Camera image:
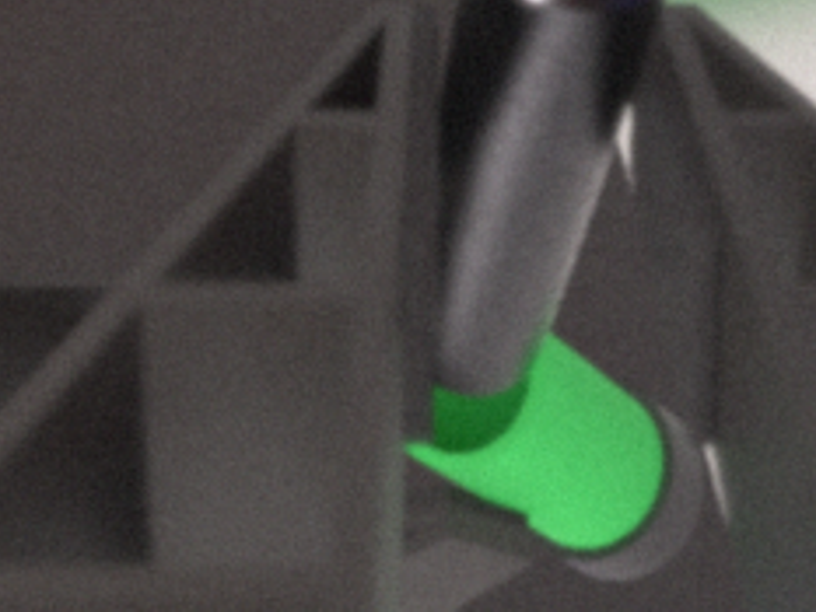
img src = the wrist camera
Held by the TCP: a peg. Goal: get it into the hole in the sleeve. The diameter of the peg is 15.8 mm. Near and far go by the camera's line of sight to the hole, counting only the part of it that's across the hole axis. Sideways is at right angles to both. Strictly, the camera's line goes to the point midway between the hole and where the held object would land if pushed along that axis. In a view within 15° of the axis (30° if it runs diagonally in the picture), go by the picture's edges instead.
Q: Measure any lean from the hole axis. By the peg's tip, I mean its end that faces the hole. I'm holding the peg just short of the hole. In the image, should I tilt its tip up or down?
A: Up
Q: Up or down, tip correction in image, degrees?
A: Up 22.1°
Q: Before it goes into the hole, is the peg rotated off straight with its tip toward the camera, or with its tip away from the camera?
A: It's rotated with its tip away from the camera.
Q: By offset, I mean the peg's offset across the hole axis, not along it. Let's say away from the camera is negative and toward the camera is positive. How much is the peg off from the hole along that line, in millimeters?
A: +1.6 mm
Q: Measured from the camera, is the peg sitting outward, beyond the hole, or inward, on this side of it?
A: Inward
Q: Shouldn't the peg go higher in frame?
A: No
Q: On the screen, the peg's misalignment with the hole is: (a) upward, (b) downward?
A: (a) upward
